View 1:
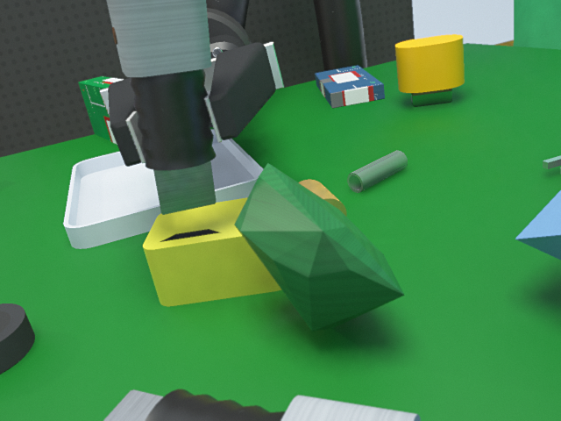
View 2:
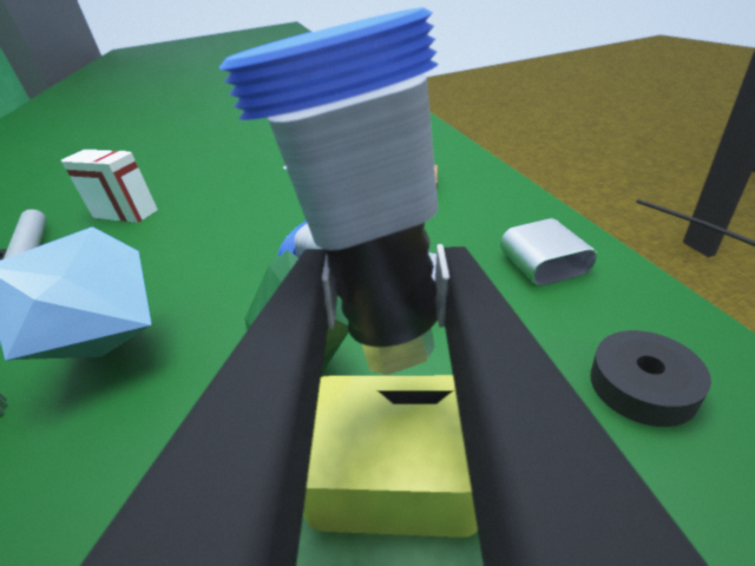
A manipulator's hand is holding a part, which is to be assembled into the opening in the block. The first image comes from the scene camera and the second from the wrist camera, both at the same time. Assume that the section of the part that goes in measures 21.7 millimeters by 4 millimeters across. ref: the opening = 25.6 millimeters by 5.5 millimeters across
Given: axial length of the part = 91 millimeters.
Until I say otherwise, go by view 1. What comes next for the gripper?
Tilt the part's top 5° left, pivoting on its tip. Roll it 21° clockwise, as seen from its top. Shift the part 1.7 mm left and 3.1 mm away from the camera. Then guide it straight in.
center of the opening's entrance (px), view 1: (190, 234)
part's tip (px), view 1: (188, 207)
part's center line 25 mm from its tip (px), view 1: (178, 146)
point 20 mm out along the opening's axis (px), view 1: (179, 188)
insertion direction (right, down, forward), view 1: [0.17, 0.90, 0.40]
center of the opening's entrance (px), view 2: (414, 397)
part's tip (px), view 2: (405, 364)
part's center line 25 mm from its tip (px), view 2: (390, 302)
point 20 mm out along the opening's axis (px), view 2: (411, 353)
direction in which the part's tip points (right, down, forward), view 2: [0.20, 0.79, 0.58]
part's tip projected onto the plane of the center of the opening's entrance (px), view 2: (407, 390)
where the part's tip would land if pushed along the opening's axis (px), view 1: (195, 236)
